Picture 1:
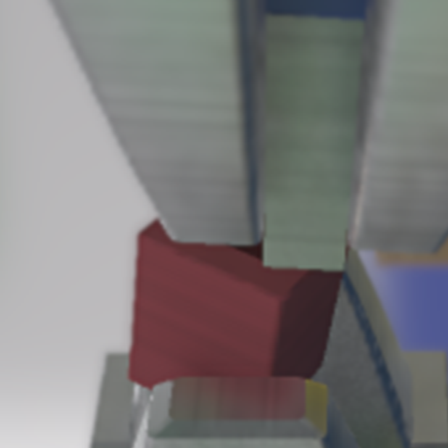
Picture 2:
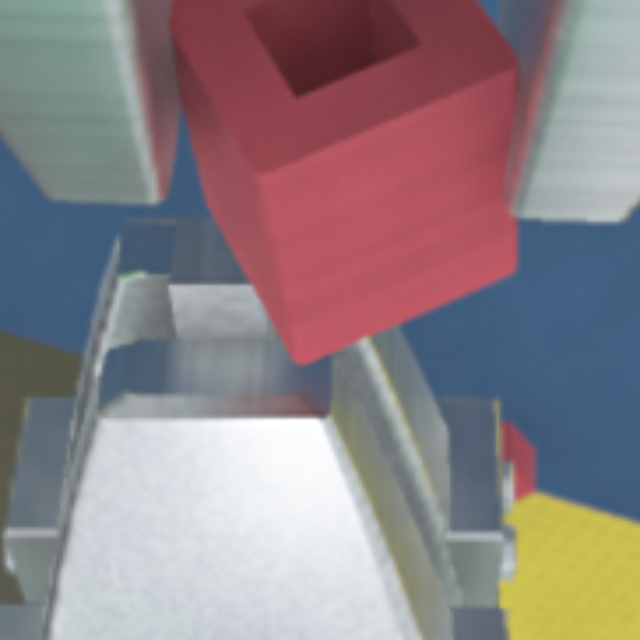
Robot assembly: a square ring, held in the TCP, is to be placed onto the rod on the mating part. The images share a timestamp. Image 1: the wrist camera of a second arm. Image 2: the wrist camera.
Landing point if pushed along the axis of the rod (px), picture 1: [248, 169]
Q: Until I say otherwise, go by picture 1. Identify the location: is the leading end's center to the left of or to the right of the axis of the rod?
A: Left
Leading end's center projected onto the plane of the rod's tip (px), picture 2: [358, 306]
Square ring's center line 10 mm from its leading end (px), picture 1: [235, 318]
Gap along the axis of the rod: 6 mm
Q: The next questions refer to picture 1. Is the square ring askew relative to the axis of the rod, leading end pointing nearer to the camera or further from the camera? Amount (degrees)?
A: Further, 5 degrees
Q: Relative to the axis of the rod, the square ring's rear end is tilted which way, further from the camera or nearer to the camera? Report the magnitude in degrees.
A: Nearer, 5 degrees
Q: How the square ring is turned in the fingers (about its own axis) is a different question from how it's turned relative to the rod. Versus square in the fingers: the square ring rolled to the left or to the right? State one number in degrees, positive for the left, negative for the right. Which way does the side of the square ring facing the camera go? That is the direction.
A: 26
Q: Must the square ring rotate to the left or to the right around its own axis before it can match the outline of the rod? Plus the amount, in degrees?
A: Right, 25 degrees
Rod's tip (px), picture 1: [305, 243]
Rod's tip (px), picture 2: [219, 251]
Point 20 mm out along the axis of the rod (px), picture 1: [297, 415]
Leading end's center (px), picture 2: [358, 236]
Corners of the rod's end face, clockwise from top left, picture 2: [176, 218], [268, 218], [263, 284], [168, 284]
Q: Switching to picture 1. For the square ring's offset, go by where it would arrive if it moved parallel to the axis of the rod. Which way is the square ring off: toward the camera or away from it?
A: Away from the camera, 10 mm.
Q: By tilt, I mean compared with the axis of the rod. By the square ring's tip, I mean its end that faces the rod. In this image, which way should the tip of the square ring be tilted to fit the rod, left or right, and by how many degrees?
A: Left, 7 degrees
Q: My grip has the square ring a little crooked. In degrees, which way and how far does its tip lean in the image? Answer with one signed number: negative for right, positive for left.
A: -7°
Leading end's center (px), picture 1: [248, 228]
